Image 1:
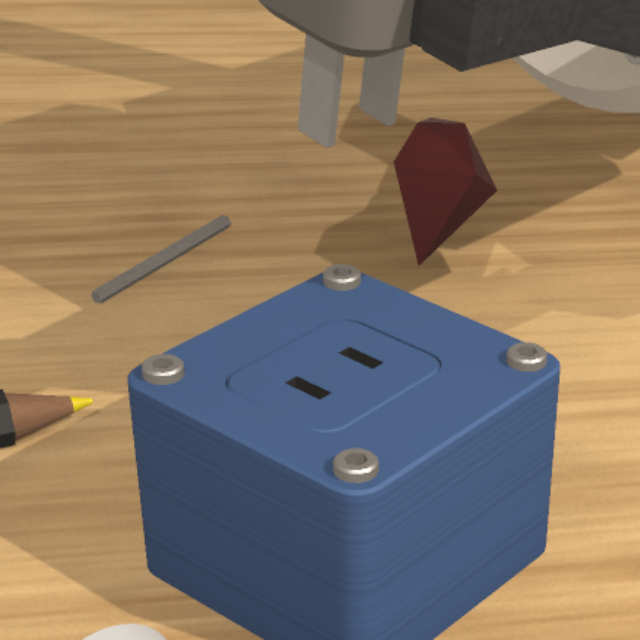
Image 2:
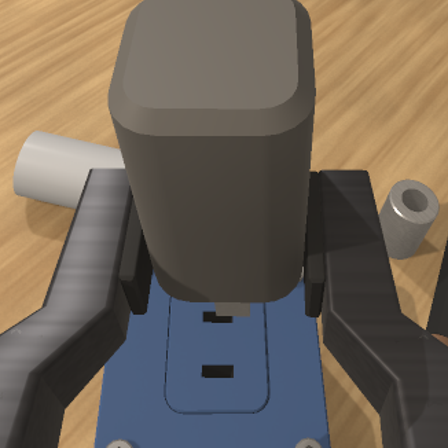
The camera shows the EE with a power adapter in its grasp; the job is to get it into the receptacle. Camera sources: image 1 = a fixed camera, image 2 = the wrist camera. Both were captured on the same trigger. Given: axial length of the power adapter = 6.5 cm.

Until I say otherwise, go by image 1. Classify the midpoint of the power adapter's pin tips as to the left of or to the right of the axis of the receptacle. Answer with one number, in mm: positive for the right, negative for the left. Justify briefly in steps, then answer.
Bottom at (346, 128), receptacle at (335, 372)
Gap along the axis ≈ 40.6 mm
Pushed straight in, it lands at (349, 363)
Its miss has a component of 14.5 px to the right
Scale that way ≈ 6.16 px/mm
Offset = 14.5 / 6.16 = 2.4 mm
So: 2.4

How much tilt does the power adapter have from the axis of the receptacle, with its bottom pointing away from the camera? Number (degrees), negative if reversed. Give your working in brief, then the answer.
Bottom at (346, 128)
10 mm back along its center line: (353, 66)
If it were straight, that would be at (346, 63)
The difference has a component of 2.2 px nearer to the camera
At about 2.53 px/mm, that's 2.2 / 2.53 = 0.9 mm
Its top leans asin(0.9 / 10) = 5° that way, so its bottom points further from the camera
So: 5

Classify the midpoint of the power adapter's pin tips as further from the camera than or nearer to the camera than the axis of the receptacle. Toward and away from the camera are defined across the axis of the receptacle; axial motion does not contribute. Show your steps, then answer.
Image 1: bottom at (346, 128), receptacle at (335, 372)
Image 2: bottom at (234, 280), receptacle at (217, 343)
Let g be the gap along the axis, d the offset away from image 1's camera, and s the offset to the right in image 1
s ≈ 2.4 mm
In image 1 it looks 36.2 mm out along the axis: 0.86 g + 0.52 d = 36.2
In image 2 it looks 0.8 mm across the axis (right is positive): 0.81 d - 0.59 s = 0.8
Solving: g = 40.4 mm, d = 2.7 mm
So: further

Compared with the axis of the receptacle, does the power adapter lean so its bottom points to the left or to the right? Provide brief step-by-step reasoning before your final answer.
Bottom at (346, 128)
10 mm back along its center line: (353, 66)
If it were straight, that would be at (346, 63)
The difference has a component of 7.5 px to the right
At about 6.93 px/mm, that's 7.5 / 6.93 = 1.1 mm
Its top leans asin(1.1 / 10) = 6° that way, so its bottom points to the left
So: left

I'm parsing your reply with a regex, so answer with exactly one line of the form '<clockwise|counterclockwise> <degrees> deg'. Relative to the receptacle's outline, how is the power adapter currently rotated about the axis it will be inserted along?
clockwise 3 deg
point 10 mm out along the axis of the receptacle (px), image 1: (334, 318)
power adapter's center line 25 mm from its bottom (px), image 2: (228, 213)
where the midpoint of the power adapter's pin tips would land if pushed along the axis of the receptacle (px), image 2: (218, 358)
